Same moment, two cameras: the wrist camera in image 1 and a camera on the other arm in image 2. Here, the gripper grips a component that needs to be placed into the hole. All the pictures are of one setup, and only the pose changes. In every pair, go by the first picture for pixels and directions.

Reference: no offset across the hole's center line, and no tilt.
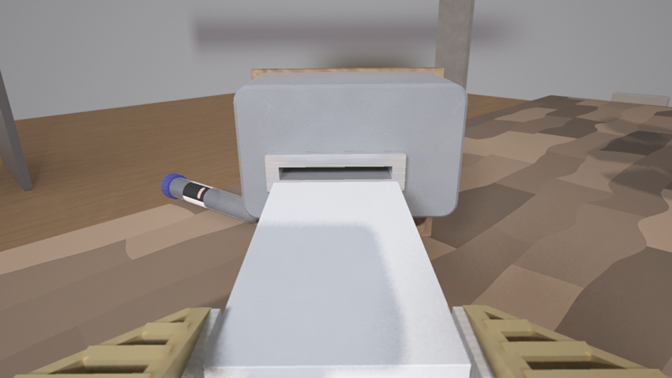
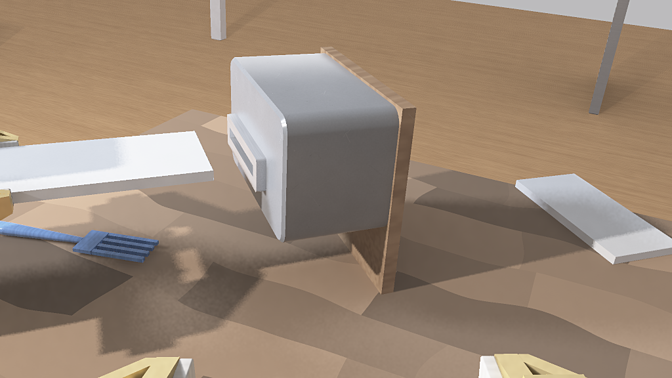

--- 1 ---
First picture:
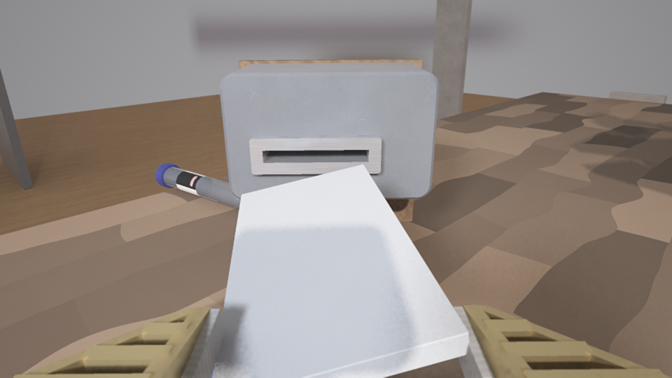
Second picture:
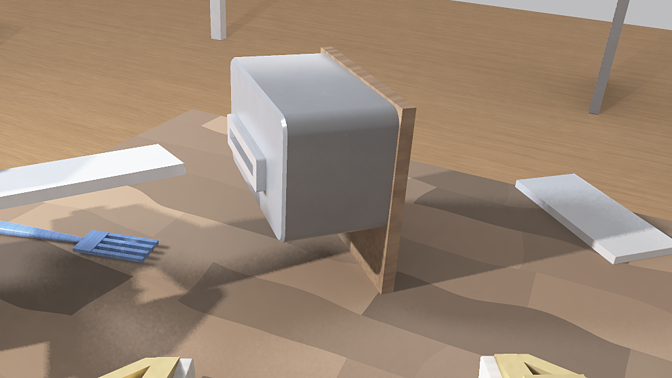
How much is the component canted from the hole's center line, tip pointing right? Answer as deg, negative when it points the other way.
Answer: -8
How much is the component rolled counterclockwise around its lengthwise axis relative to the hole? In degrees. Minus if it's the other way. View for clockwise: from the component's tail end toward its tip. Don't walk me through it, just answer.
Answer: 12
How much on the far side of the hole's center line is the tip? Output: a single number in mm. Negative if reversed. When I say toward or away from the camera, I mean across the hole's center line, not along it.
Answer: 2.3
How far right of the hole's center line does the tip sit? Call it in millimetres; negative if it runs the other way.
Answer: -2.7
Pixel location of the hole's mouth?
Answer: (315, 156)
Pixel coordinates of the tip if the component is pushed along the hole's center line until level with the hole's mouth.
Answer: (309, 160)
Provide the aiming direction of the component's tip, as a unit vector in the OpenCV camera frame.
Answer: [-0.14, -0.37, 0.92]
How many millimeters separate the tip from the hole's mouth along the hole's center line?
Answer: 32.4 mm

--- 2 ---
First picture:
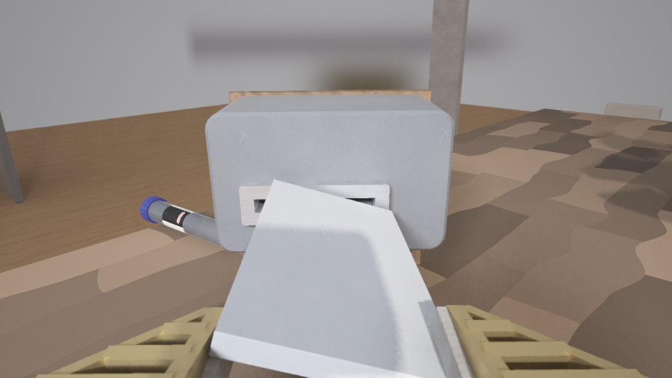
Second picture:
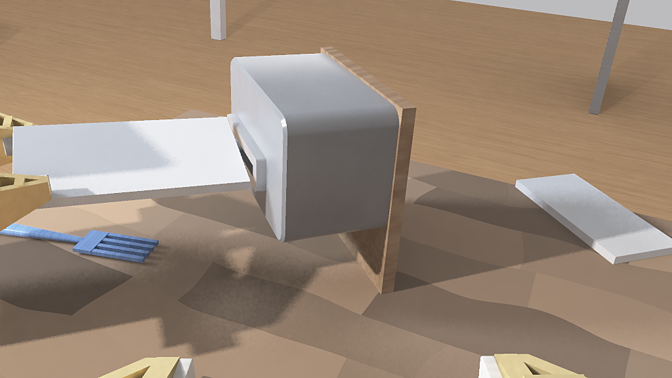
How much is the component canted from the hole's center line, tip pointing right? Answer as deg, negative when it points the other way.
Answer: -1
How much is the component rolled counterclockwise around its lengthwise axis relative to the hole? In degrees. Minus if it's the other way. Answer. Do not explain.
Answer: -17
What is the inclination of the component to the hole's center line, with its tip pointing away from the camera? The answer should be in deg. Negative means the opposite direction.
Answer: 3
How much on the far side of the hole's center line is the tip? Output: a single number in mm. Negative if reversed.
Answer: -3.2
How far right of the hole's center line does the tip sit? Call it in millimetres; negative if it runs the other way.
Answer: 6.5
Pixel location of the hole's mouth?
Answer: (314, 205)
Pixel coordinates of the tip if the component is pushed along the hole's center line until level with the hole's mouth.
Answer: (331, 198)
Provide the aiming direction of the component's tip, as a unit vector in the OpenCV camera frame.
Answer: [-0.03, -0.29, 0.96]
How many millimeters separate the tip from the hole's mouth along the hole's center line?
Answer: 2.9 mm
